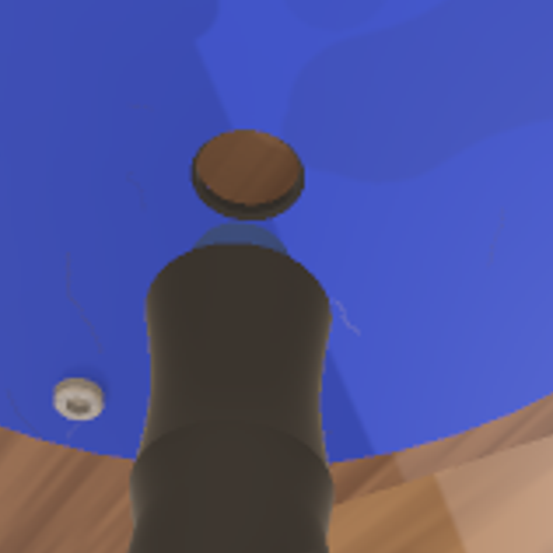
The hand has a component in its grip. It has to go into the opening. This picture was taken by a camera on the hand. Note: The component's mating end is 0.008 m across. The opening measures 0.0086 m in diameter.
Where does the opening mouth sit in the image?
[248, 176]
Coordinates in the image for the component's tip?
[241, 261]
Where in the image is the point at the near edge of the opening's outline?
[248, 134]
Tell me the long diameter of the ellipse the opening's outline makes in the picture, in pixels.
104
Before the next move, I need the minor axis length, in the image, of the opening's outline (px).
82
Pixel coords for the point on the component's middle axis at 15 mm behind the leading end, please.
[236, 396]
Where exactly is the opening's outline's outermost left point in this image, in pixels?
[196, 174]
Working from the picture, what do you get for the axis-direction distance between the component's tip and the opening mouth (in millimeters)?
11.1
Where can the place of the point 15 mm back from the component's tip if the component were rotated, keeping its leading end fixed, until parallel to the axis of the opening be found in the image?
[239, 402]
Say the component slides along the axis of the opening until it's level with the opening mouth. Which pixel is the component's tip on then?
[241, 166]
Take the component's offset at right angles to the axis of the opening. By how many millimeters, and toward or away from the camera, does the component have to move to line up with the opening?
1.0 mm away from the camera.
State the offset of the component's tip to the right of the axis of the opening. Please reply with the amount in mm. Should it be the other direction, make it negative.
-0.5
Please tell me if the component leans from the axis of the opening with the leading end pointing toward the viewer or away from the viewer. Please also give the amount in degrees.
3° away
